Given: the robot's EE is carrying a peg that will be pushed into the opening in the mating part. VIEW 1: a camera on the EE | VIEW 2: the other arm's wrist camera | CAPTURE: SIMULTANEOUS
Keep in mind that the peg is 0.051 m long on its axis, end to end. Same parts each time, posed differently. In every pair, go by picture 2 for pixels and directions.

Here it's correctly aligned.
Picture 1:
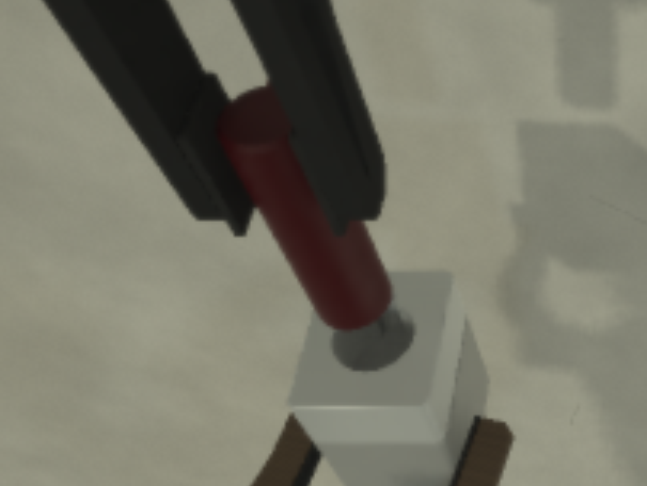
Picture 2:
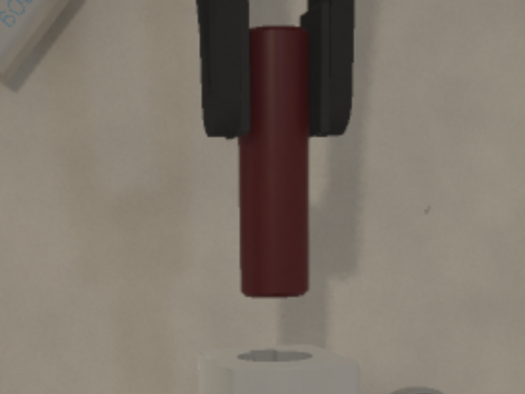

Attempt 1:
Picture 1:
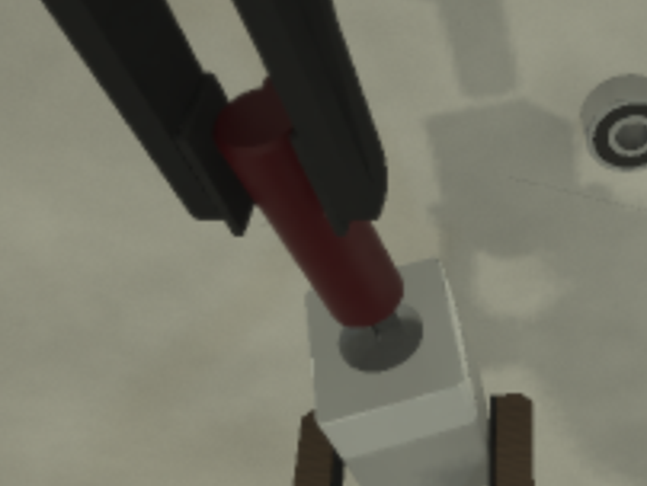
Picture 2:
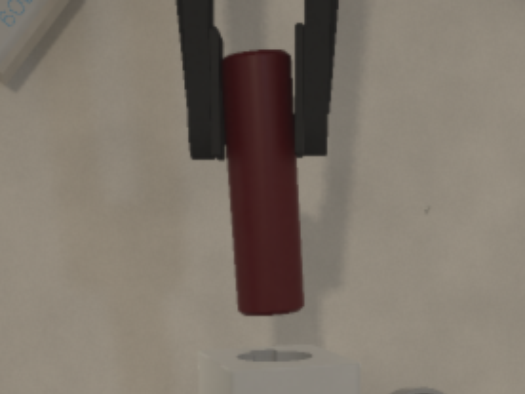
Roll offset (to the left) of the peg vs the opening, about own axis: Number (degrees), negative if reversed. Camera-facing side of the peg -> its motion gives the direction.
18
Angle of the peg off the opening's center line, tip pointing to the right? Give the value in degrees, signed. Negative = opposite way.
3
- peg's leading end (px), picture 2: [271, 312]

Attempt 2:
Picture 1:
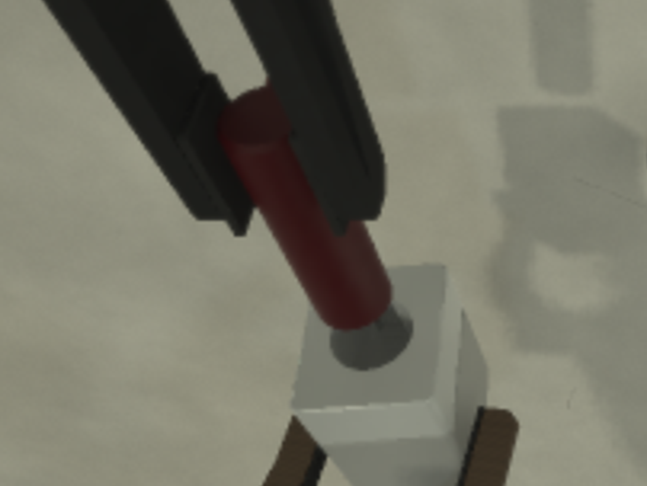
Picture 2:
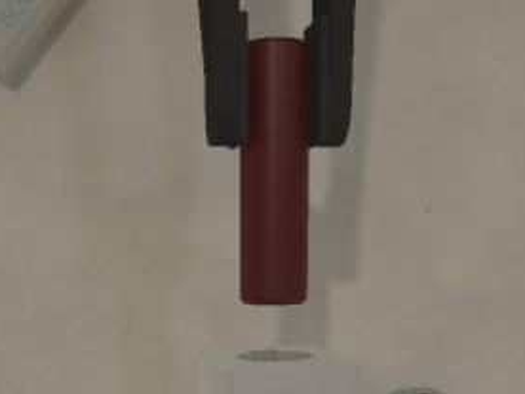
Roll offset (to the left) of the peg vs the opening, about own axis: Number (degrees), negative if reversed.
2
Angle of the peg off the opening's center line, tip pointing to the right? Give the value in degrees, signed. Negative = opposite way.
-1
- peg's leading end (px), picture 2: [273, 303]

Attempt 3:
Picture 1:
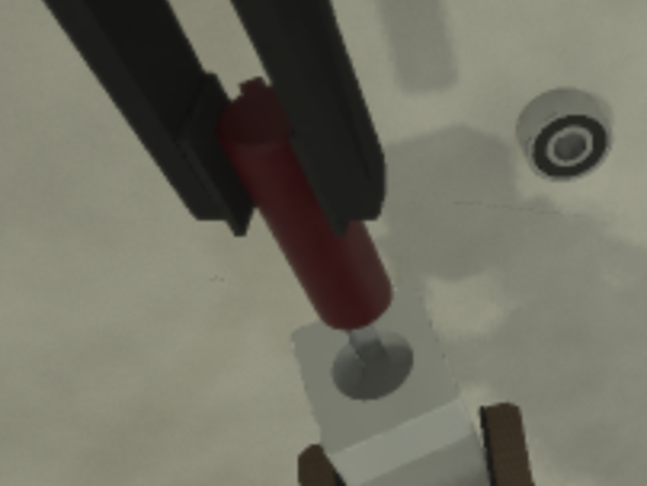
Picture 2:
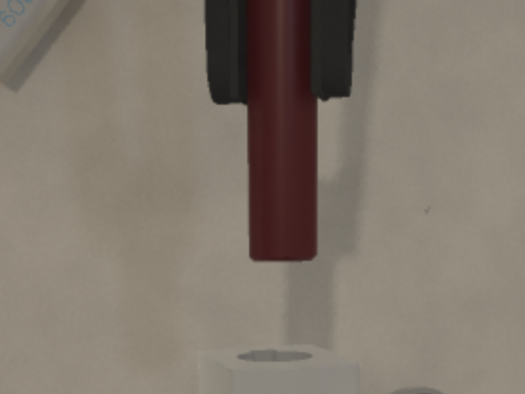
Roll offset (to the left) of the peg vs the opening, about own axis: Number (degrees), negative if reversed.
-1
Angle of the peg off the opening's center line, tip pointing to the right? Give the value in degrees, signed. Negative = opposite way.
0
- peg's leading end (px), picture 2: [282, 260]
